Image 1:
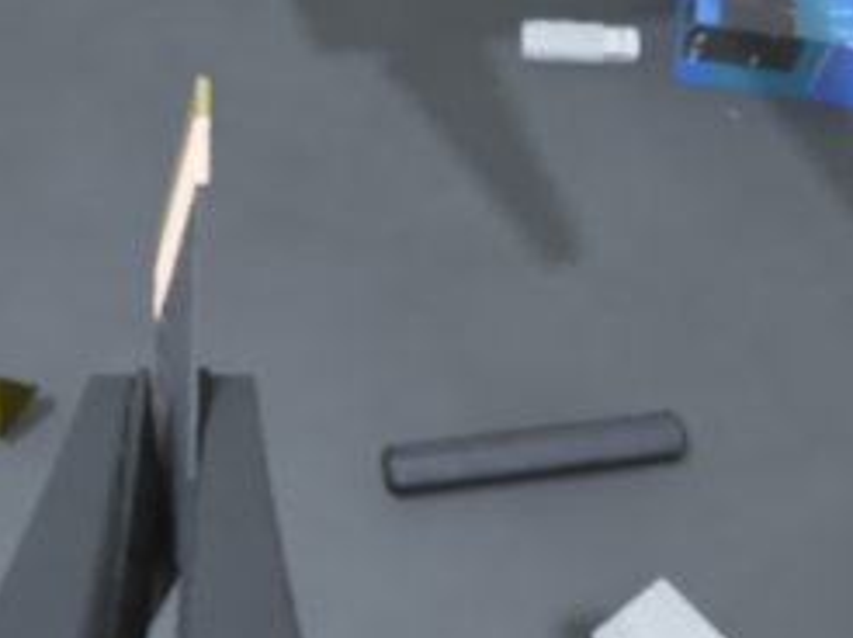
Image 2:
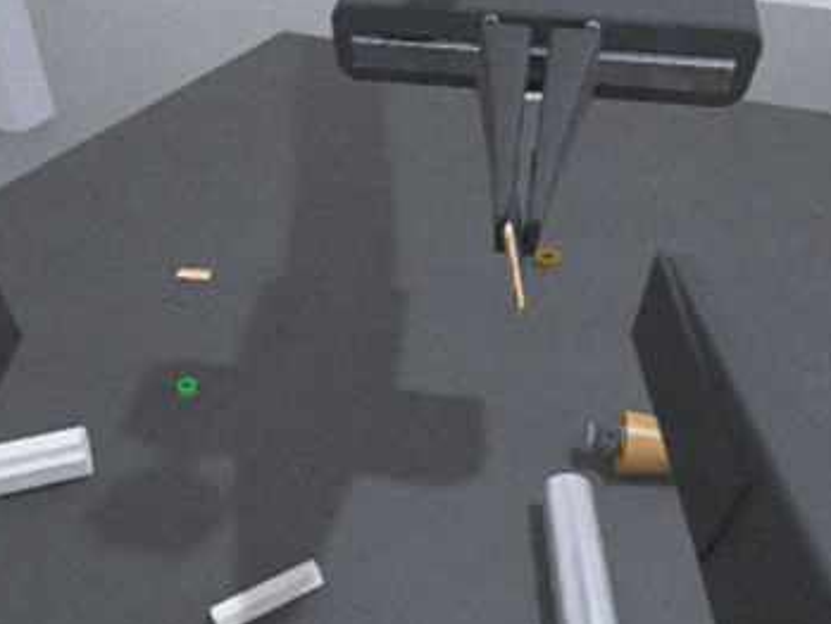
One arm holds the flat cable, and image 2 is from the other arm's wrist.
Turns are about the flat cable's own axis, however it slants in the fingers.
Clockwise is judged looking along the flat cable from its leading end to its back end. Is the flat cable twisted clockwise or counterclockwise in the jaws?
Counterclockwise

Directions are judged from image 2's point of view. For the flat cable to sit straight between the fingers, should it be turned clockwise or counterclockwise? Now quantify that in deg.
Clockwise, 14°

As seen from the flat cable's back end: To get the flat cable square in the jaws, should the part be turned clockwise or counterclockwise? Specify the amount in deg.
Counterclockwise, 14°

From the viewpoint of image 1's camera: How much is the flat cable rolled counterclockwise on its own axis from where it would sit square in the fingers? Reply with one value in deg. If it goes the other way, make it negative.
-14

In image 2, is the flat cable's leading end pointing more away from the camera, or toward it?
Toward
